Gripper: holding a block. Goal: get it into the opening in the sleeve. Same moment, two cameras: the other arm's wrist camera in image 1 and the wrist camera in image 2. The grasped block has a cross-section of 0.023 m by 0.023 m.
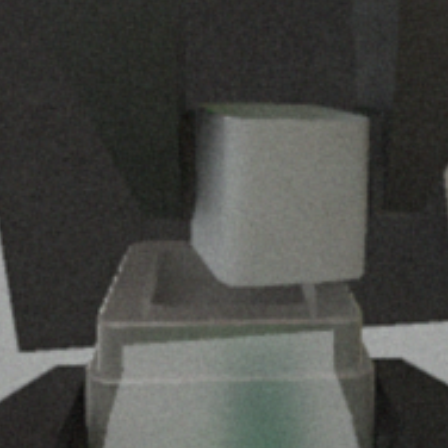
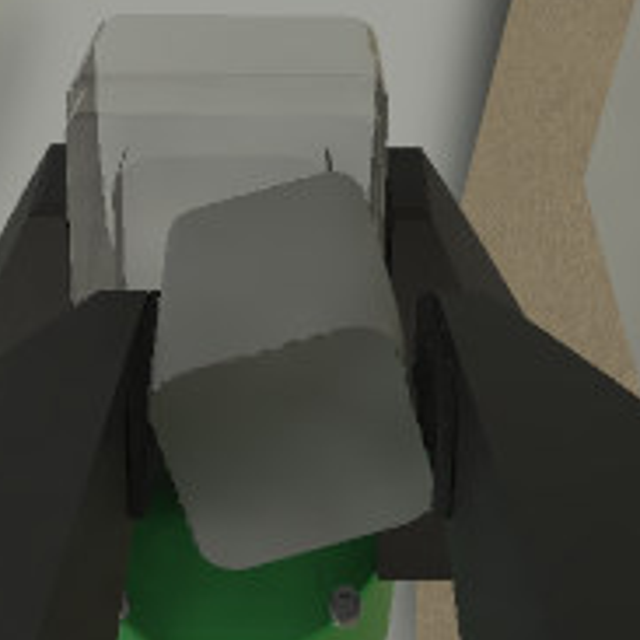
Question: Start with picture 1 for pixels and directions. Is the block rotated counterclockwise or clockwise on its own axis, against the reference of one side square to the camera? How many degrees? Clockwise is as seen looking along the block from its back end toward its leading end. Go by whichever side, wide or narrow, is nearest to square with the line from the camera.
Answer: 22° counterclockwise
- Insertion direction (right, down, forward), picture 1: [0.01, 1.00, 0.02]
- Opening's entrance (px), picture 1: [228, 273]
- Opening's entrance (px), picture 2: [223, 253]
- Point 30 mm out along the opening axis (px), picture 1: [226, 87]
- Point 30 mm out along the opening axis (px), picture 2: [198, 485]
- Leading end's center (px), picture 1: [272, 257]
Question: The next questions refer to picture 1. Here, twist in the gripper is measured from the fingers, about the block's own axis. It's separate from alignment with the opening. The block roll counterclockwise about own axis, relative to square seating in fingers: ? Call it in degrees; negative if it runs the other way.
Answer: 16
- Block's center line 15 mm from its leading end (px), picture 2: [290, 377]
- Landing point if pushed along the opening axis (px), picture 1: [273, 273]
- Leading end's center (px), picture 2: [284, 273]
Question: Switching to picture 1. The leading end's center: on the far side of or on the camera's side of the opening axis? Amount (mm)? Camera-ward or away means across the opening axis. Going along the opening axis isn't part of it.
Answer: 0 mm
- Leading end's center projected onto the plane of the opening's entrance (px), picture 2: [284, 258]
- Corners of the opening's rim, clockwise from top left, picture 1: [156, 248], [298, 246], [320, 304], [138, 307]
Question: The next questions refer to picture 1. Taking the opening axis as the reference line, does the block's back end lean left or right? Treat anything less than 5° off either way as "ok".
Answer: ok
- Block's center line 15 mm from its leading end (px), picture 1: [276, 164]
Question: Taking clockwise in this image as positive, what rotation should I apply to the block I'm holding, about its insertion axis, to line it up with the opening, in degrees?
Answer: +16°
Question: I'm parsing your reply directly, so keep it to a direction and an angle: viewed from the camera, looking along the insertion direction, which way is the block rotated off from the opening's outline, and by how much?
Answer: counterclockwise 16°
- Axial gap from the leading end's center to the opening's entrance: 3 mm
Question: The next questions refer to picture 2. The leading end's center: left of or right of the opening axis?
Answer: Right
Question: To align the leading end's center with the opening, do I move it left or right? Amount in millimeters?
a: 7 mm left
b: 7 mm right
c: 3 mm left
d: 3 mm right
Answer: a
